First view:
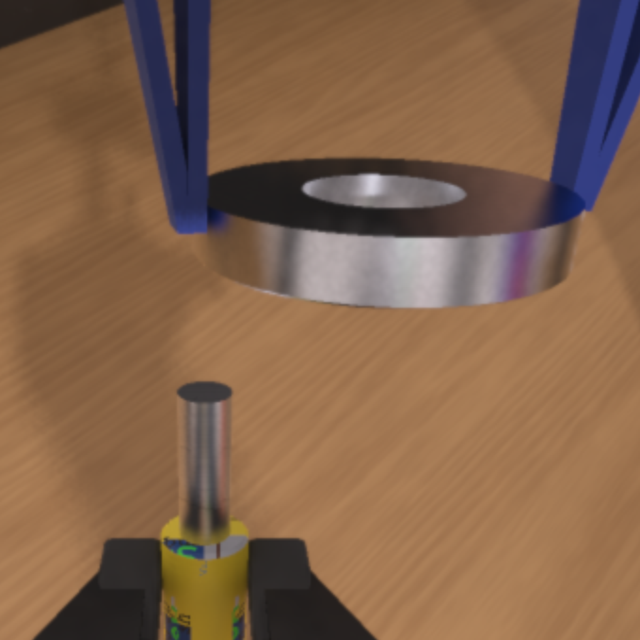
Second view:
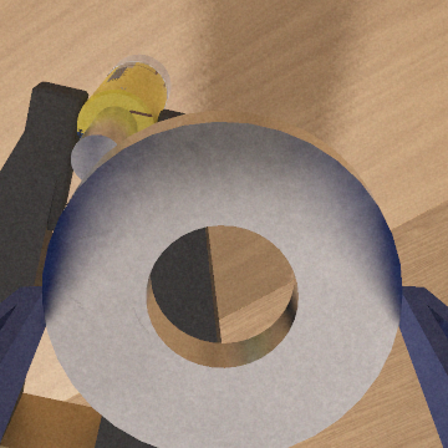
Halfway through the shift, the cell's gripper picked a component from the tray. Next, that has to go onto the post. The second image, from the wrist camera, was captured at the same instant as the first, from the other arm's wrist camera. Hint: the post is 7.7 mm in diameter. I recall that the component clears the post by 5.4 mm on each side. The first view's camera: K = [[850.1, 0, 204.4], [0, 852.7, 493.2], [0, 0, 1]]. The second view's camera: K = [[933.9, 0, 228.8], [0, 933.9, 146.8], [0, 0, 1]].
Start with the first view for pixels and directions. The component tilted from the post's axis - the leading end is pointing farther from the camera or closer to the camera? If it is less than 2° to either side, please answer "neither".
neither

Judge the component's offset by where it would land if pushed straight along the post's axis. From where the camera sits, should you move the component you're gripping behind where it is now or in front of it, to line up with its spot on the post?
Behind
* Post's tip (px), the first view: (204, 391)
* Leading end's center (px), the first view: (376, 251)
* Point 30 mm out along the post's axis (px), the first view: (204, 160)
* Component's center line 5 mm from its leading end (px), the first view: (381, 207)
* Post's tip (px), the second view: (96, 160)
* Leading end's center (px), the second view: (222, 276)
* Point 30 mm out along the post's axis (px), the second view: (61, 221)
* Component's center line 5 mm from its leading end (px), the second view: (222, 291)
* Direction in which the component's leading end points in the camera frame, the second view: [0.00, -0.24, 0.97]
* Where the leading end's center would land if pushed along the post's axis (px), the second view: (223, 226)
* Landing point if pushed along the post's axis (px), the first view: (360, 409)
